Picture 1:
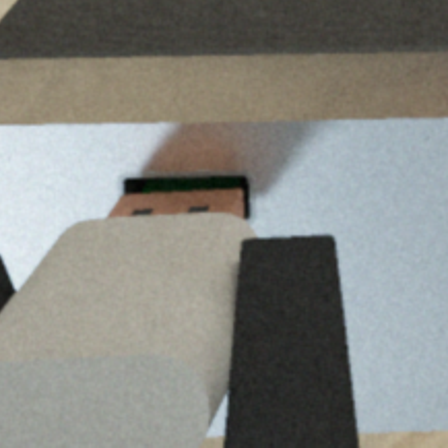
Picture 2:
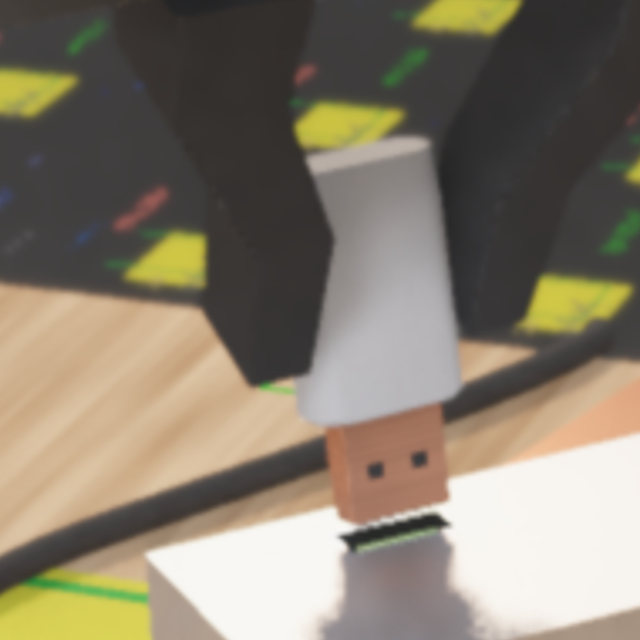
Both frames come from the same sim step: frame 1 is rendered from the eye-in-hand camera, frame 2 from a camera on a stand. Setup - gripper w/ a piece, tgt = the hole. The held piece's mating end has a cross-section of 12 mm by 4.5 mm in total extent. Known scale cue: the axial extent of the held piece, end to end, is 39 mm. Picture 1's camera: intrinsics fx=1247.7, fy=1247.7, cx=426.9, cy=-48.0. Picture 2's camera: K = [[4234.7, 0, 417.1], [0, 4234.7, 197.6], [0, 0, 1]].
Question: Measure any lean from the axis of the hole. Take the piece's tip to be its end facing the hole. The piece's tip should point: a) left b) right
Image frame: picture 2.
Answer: a
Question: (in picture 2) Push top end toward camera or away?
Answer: toward
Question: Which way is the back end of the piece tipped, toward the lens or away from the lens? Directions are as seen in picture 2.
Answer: Away from the lens
